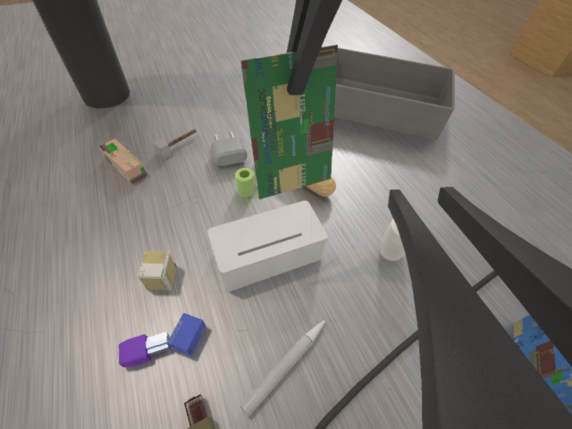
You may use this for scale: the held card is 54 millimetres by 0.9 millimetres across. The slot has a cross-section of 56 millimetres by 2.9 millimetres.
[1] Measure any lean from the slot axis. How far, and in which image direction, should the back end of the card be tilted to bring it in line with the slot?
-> 6° to the right
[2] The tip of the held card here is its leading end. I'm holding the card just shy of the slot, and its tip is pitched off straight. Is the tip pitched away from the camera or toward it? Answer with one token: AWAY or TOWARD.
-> TOWARD
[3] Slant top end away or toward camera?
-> toward
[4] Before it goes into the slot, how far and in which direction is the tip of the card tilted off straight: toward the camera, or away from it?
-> 12° toward the camera
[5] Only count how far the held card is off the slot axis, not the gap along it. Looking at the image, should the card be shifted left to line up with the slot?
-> Yes
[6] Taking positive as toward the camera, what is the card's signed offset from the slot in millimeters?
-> -8.9 mm
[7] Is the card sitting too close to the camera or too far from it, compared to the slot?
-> Too far
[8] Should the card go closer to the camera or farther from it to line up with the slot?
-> Closer
